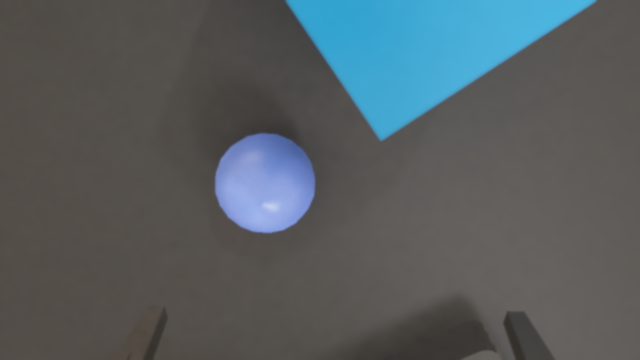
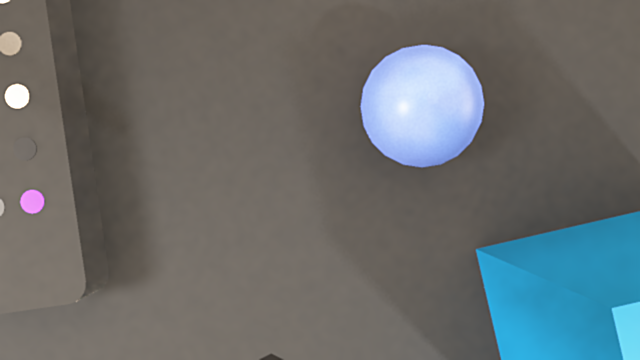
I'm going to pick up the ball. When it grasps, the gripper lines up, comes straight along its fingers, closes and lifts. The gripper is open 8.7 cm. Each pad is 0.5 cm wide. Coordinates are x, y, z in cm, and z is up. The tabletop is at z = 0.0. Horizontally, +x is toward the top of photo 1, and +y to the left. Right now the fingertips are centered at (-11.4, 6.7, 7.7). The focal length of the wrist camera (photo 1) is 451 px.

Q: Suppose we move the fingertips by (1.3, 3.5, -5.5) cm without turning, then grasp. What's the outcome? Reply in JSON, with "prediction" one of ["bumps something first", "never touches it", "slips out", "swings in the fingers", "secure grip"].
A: {"prediction": "secure grip"}
